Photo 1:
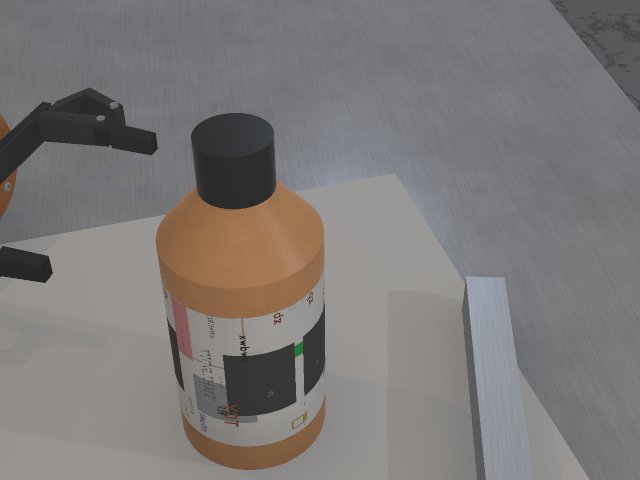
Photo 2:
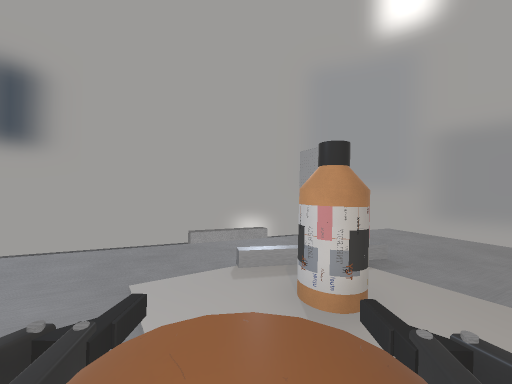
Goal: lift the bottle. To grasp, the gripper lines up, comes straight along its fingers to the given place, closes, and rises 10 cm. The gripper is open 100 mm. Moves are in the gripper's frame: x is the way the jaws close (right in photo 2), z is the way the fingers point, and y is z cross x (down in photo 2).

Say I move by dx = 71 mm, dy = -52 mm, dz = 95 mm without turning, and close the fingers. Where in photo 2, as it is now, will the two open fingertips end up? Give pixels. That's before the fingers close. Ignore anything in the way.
(280, 194) and (393, 197)

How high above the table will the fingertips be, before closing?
92 mm

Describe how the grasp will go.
It's held firmly, and lifts cleanly.

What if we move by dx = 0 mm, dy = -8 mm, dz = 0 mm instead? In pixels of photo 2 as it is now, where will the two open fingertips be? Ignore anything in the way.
(147, 288) and (359, 293)

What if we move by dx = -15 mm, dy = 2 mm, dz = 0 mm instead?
(116, 309) and (328, 314)

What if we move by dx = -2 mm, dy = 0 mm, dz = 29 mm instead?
(167, 280) and (334, 284)

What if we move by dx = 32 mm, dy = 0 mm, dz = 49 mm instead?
(228, 270) and (374, 274)

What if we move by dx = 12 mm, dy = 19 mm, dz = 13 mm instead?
(179, 330) and (370, 334)

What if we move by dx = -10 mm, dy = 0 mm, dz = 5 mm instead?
(131, 299) and (335, 304)

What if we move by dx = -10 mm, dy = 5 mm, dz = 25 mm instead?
(150, 291) and (322, 295)
